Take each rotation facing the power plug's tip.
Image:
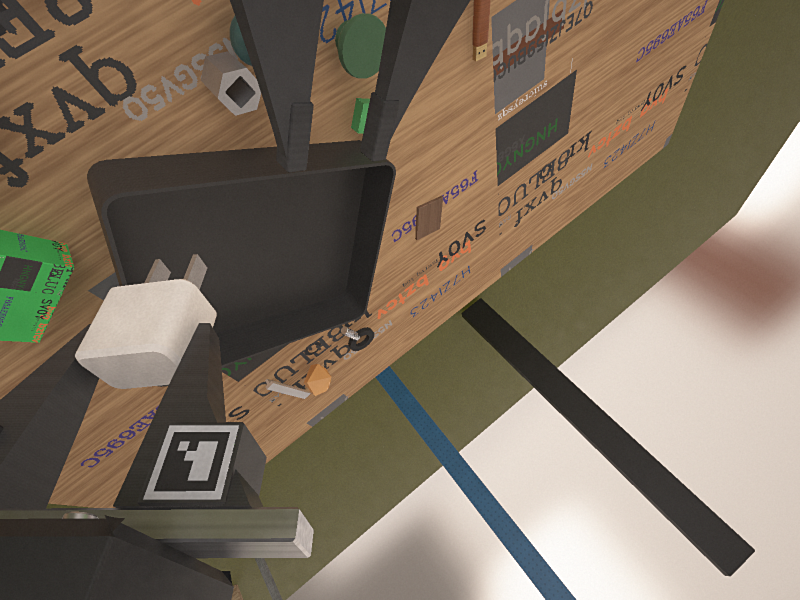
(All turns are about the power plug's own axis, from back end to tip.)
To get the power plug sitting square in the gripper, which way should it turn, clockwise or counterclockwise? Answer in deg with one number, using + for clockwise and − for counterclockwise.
-8.1
